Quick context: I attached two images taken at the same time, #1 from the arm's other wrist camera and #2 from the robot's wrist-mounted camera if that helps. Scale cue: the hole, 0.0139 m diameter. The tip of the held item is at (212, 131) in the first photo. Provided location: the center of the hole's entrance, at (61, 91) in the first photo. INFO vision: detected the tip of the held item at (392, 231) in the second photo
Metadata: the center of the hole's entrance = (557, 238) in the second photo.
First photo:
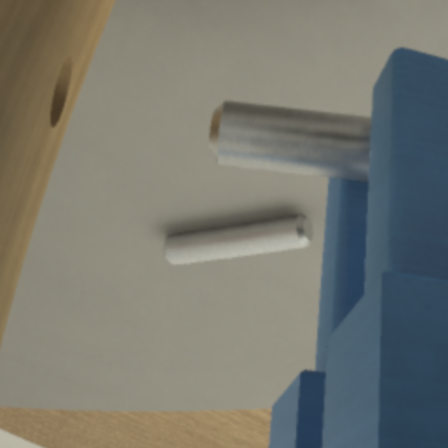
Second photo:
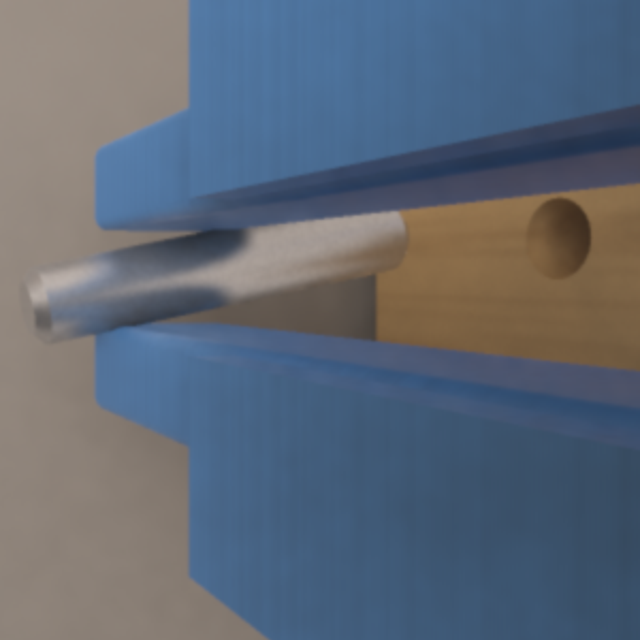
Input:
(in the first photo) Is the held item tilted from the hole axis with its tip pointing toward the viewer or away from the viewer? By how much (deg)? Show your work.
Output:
Tip at (212, 131)
20 mm back along its center line: (315, 143)
If it were straight, that would be at (312, 154)
The difference has a component of 2.7 px toward the viewer
At about 0.85 px/mm, that's 2.7 / 0.85 = 3.2 mm
Its tail end leans asin(3.2 / 20) = 9° that way, so its tip points away from the viewer
So: 9 deg away
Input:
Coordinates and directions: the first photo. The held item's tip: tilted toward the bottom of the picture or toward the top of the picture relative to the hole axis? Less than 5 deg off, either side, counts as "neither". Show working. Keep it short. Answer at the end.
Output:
Tip at (212, 131)
20 mm back along its center line: (315, 143)
If it were straight, that would be at (312, 154)
The difference has a component of 11.9 px toward the top of the picture
At about 5.17 px/mm, that's 11.9 / 5.17 = 2.3 mm
Its tail end leans asin(2.3 / 20) = 7° that way, so its tip points toward the bottom of the picture
So: Down
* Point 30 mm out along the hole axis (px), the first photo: (211, 129)
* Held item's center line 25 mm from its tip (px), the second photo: (253, 260)
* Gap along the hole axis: 30.4 mm
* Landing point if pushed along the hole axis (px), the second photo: (555, 232)
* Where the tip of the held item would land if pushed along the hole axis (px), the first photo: (62, 93)
